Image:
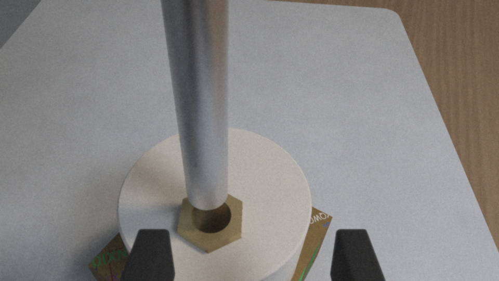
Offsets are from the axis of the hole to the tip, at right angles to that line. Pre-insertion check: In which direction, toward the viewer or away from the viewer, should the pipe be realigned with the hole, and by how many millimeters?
Toward the viewer, 1.2 mm
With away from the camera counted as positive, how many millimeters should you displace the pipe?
-1.2 mm
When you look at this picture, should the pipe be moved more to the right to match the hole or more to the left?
right
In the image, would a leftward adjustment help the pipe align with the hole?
No
